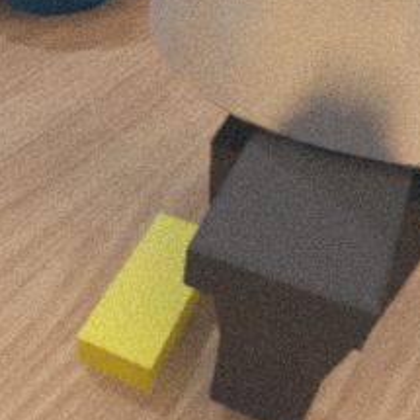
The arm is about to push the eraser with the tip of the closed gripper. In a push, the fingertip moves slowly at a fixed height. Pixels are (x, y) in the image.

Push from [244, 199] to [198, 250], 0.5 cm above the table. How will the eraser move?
It slides along with almost no turn.
